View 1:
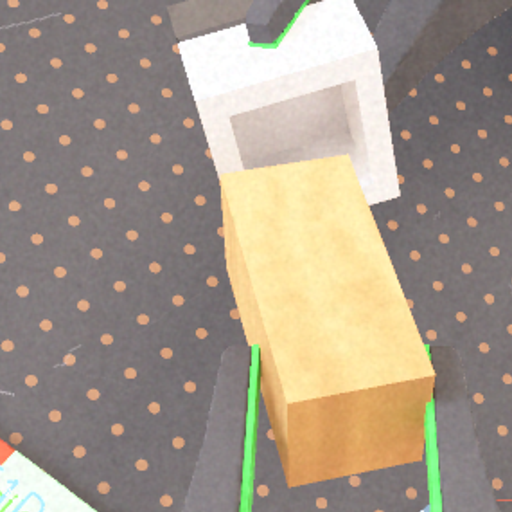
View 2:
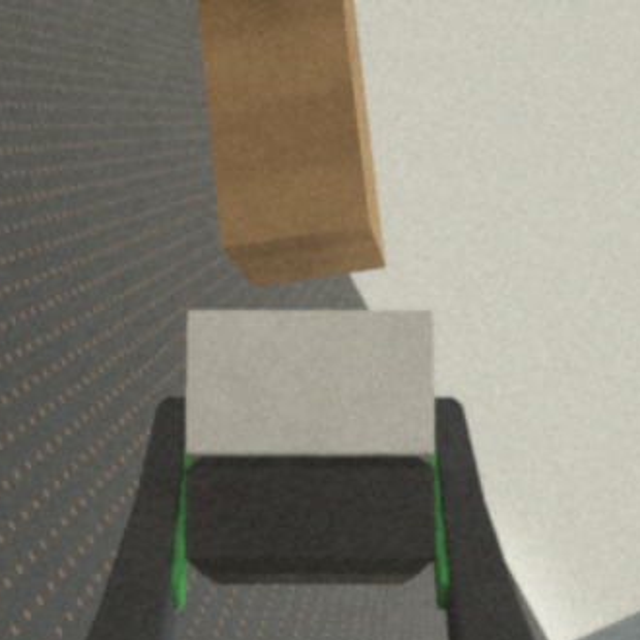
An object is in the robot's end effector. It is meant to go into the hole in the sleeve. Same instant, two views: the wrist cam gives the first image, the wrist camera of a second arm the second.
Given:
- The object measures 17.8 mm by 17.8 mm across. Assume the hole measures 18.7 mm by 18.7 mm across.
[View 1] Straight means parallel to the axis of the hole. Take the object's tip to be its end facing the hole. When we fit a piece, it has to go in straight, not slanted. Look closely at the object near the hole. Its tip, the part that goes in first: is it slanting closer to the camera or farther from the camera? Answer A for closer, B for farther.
A

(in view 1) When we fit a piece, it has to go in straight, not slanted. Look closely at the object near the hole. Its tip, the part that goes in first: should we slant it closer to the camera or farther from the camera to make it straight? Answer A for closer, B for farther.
B

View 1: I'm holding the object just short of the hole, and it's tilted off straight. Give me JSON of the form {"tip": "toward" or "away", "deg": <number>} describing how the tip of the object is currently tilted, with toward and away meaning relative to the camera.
{"tip": "toward", "deg": 6.1}

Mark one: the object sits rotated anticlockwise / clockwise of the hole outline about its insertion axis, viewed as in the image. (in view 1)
clockwise

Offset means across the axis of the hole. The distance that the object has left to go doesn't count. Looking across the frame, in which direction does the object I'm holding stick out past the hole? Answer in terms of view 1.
To the left.

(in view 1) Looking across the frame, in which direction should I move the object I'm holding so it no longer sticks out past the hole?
To the right.

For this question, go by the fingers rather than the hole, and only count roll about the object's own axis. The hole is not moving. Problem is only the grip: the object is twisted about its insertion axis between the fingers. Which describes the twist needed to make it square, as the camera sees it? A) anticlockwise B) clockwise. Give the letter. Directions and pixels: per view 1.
A

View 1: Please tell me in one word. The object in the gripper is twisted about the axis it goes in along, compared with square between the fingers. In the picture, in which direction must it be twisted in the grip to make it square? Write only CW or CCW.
CCW
